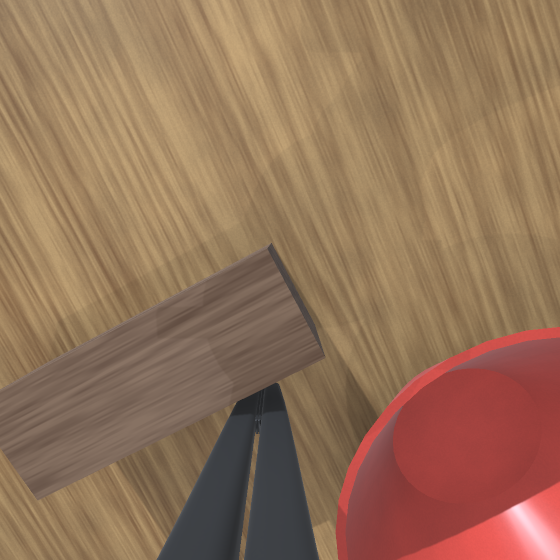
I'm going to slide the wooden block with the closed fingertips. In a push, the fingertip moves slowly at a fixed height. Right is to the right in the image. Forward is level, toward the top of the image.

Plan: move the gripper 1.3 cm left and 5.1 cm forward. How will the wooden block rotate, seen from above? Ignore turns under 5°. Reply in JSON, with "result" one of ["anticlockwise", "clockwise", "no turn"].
{"result": "anticlockwise"}

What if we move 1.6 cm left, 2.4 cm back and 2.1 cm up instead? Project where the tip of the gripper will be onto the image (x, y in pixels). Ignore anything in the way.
(224, 463)

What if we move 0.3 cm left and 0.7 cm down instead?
(257, 380)

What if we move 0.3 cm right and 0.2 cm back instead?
(270, 390)
